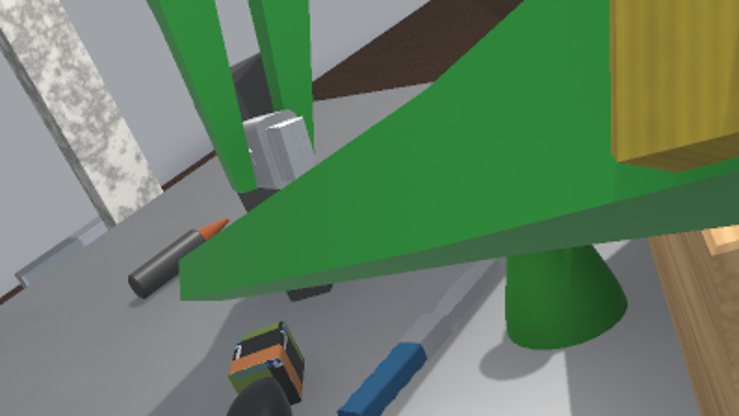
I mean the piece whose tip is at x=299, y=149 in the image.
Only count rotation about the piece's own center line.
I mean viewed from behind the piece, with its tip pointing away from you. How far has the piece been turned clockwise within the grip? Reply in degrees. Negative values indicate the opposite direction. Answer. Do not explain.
5
